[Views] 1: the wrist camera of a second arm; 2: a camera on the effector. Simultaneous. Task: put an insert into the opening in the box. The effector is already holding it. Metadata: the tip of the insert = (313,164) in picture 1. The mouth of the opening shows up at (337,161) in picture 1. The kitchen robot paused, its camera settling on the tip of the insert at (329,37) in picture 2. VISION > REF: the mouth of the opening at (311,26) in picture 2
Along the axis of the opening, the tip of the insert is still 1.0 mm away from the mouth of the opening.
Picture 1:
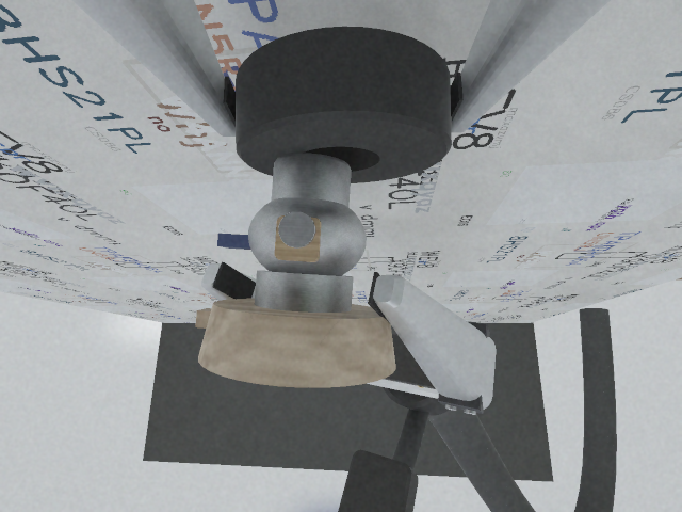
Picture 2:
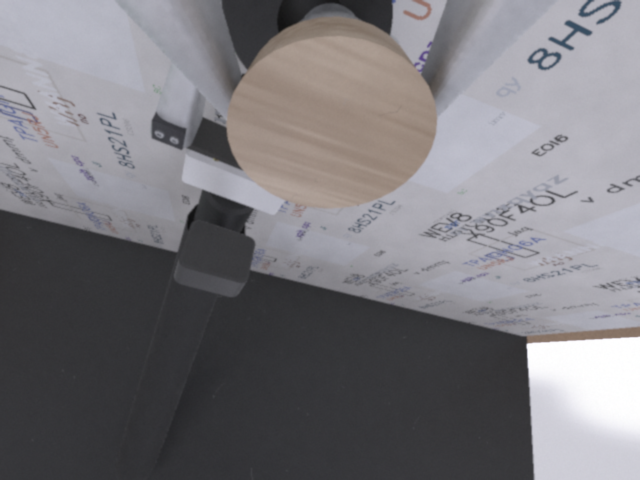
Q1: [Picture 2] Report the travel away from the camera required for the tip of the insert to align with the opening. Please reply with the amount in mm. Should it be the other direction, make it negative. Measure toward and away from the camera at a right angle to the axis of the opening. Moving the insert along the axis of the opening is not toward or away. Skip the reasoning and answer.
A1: -1.9
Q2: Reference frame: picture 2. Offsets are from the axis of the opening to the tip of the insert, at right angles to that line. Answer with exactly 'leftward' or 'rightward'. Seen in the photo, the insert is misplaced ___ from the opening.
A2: rightward
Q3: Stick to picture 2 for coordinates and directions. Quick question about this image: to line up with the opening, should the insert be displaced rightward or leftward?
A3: It should be displaced leftward.
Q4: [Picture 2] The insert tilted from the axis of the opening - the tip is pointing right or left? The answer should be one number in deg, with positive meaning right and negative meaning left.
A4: -4.6
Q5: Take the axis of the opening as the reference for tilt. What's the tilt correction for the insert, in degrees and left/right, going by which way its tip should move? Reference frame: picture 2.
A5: 4.6° right
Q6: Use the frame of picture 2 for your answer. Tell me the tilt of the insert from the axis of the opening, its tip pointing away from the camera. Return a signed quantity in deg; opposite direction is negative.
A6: -1.3
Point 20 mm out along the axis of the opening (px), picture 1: (338,226)
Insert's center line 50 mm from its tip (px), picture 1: (301,327)
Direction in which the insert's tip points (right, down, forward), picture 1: [0.07, -1.00, 0.02]
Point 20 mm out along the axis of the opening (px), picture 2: (305,52)
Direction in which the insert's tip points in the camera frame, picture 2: [0.01, -0.84, 0.54]
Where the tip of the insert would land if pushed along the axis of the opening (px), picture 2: (329,36)
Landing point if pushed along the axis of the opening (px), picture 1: (313,161)
